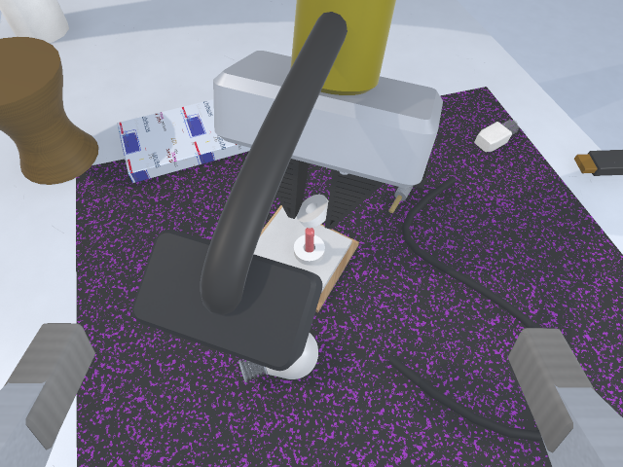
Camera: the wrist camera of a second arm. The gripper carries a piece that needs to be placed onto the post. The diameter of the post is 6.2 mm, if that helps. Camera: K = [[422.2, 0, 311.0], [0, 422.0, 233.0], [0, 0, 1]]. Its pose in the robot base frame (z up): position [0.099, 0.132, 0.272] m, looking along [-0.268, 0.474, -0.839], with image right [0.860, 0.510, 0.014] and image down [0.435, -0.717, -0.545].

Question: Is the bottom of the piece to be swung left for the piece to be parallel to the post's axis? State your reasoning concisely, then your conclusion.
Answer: Bottom at (316, 214)
10 mm back along its center line: (308, 204)
If it were straight, that would be at (316, 204)
The difference has a component of 8.8 px left
At about 1.64 px/mm, that's 8.8 / 1.64 = 5.4 mm
Its tail end leans asin(5.4 / 10) = 33° that way, so its bottom points right
Final answer: yes

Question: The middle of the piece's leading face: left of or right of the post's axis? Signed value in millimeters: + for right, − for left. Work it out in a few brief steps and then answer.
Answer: Bottom at (316, 214), post at (309, 229)
Gap along the axis ≈ 17.4 mm
Pushed straight on, it lands at (315, 229)
Its miss has a component of 6.2 px right
Scale that way ≈ 1.51 px/mm
Offset = 6.2 / 1.51 = 4.1 mm
Final answer: 4.1

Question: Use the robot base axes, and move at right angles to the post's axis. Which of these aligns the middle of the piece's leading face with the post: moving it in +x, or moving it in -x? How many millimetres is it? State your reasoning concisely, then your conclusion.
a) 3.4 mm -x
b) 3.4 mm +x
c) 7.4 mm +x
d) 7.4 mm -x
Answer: Move right ≈ -4.1 mm, along [0.87, 0.49, 0.00]
Move away from the camera ≈ -0.4 mm, along [-0.49, 0.87, 0.00]
x: -4.1 × 0.87 + -0.4 × -0.49 = -3.4 mm
Final answer: a

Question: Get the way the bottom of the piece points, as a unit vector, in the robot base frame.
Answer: [0.54, 0.14, -0.83]

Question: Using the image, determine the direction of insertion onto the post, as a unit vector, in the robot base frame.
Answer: [0.00, 0.00, -1.00]

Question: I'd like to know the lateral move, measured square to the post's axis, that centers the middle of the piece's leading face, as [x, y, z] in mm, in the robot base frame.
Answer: [-3.4, -2.4, 0.0]

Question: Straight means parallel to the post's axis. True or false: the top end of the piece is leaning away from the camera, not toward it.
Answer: True

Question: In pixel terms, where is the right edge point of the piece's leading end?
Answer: (331, 207)

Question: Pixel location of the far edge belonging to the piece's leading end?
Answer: (318, 201)

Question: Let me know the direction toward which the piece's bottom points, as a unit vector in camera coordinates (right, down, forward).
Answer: [0.52, 0.59, 0.62]
